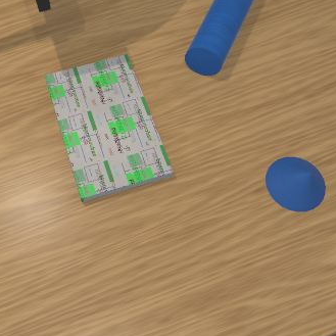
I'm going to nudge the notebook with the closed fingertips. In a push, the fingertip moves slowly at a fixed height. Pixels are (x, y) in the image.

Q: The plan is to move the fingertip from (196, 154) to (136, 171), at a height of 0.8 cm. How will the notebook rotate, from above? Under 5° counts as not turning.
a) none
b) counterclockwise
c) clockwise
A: c
